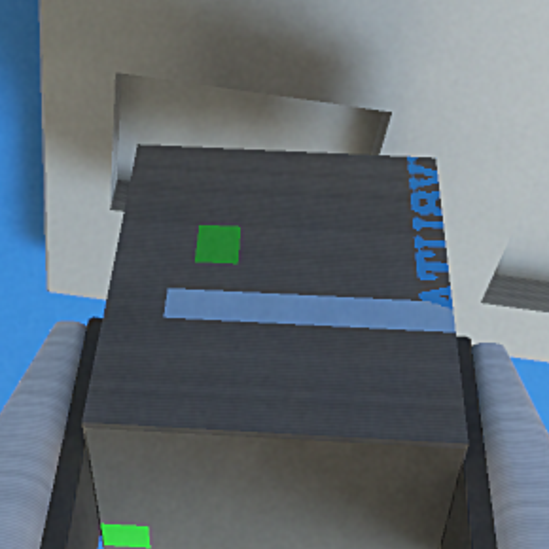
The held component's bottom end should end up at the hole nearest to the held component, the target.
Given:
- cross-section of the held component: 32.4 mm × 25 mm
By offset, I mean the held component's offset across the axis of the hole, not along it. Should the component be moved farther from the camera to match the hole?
Yes
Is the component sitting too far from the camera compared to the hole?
No
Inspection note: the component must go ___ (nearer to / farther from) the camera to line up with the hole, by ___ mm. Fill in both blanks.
Farther from, 3 mm
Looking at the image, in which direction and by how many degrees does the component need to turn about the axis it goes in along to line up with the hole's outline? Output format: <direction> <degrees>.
clockwise 6.3
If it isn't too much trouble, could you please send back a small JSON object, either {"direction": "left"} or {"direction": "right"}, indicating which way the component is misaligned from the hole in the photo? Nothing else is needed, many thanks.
{"direction": "right"}
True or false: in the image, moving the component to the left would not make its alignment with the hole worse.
True
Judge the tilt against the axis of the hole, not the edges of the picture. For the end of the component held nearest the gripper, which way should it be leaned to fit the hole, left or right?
left
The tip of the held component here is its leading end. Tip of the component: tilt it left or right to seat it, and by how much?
Right by 1.6°
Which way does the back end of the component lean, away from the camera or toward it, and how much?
Toward the camera, 2.9 degrees.
